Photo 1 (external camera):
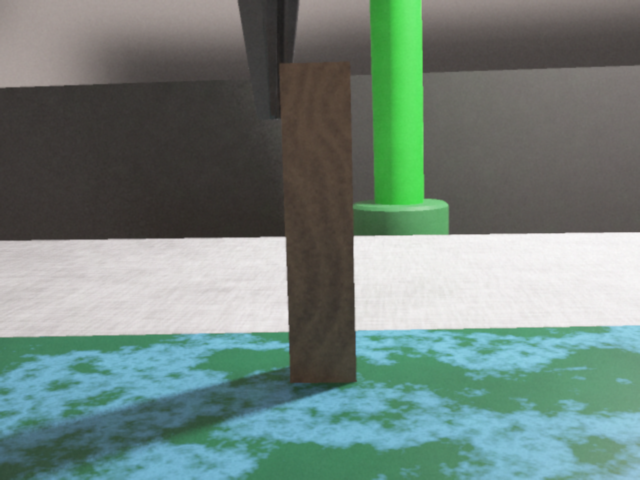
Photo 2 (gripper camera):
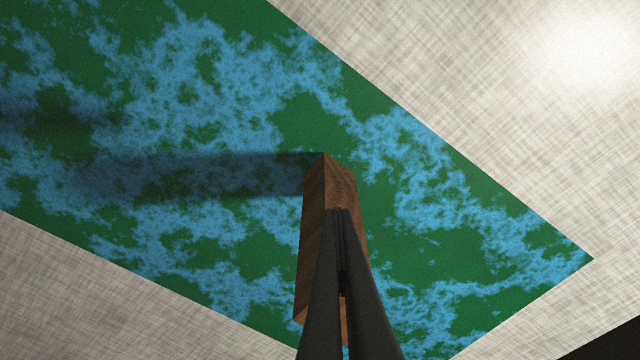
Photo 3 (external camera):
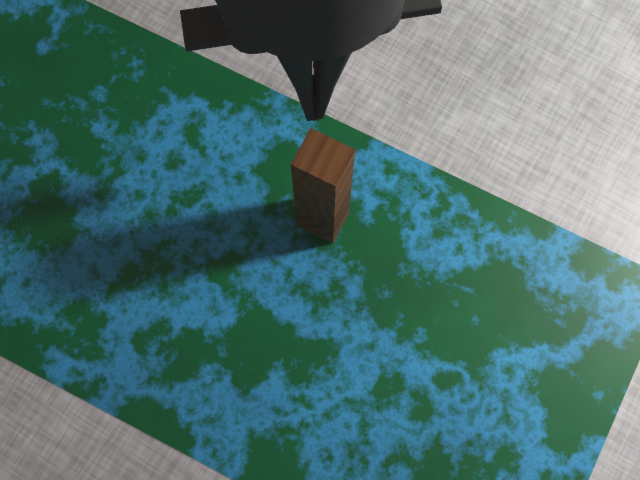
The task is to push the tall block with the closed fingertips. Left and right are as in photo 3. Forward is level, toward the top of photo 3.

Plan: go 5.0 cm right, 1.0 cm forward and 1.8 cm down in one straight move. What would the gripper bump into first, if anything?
Nothing
